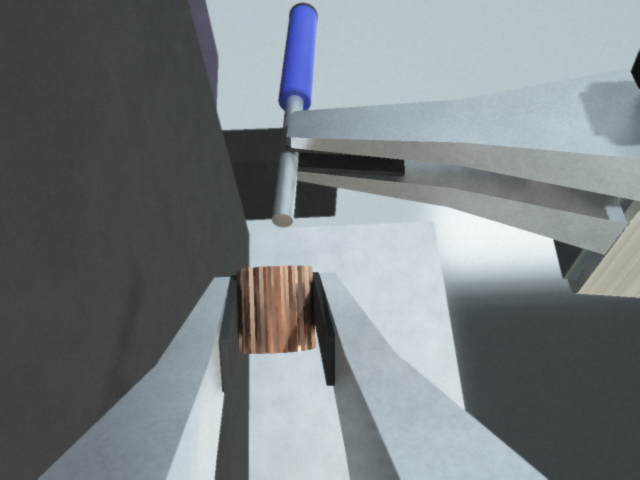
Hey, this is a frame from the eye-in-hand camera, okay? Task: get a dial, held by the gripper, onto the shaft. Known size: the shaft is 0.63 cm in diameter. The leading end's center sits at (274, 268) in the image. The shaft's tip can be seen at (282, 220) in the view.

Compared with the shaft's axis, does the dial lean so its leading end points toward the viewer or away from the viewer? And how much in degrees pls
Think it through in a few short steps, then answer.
If it were straight, the dial would be seen about 56° from end-on
It's seen about 87° from end-on
Its back end leans 87 - 56 = 31° away from the viewer, so its leading end points toward the viewer
Answer: Toward, 31°
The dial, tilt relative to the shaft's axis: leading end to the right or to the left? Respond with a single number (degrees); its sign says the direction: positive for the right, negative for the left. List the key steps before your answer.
Leading end at (274, 268)
20 mm back along its center line: (277, 341)
If it were straight, that would be at (267, 333)
The difference has a component of 10.7 px to the right
At about 3.79 px/mm, that's 10.7 / 3.79 = 2.8 mm
Its back end leans asin(2.8 / 20) = 8° that way, so its leading end points to the left
Answer: -8
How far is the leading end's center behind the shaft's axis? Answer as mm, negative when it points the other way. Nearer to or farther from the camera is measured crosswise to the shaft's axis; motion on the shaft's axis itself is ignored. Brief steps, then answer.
Leading end at (274, 268), shaft at (282, 220)
Gap along the axis ≈ 15.8 mm
Pushed straight on, it lands at (279, 224)
Its miss has a component of 3.7 px away from the viewer
Scale that way ≈ 2.14 px/mm
Offset = 3.7 / 2.14 = 1.7 mm
Answer: 1.7
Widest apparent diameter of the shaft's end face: 21 px
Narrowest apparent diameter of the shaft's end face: 13 px
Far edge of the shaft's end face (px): (281, 227)
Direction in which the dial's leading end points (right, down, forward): [-0.05, -0.99, 0.11]
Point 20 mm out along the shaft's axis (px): (276, 277)
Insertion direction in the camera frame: [0.04, -0.79, 0.61]
